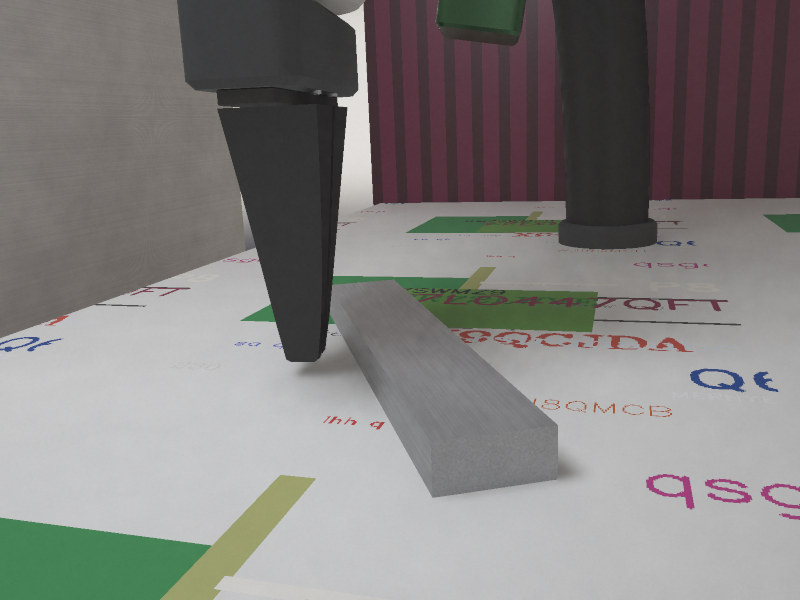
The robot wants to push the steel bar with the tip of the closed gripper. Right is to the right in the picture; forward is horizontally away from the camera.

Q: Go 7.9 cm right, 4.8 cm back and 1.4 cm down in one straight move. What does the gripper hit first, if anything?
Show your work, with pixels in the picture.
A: Path of the gripper's tip: (306, 357) to (481, 414)
Height above the table: 0.8 cm to -0.6 cm
After 1.9 cm, a finger hits the steel bar at (360, 333).
Answer: The steel bar
